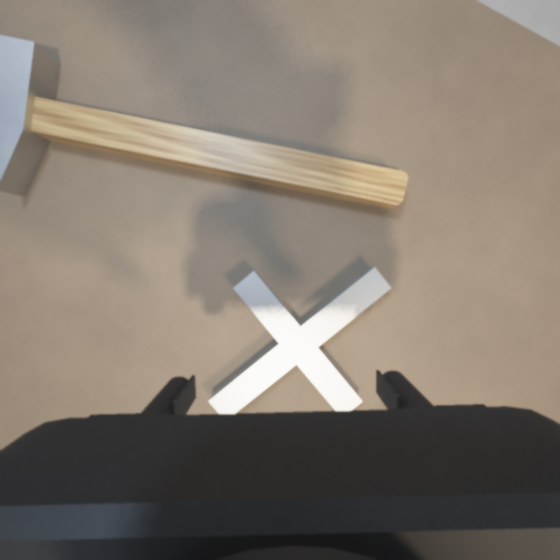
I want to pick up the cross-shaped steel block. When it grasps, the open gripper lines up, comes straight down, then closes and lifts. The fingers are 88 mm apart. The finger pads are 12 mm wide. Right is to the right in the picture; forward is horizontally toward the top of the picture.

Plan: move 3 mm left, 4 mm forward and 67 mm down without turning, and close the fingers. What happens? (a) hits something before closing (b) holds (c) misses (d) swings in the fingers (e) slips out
b

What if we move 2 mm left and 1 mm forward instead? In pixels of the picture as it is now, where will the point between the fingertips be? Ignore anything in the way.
(281, 380)

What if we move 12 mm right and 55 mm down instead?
(302, 350)
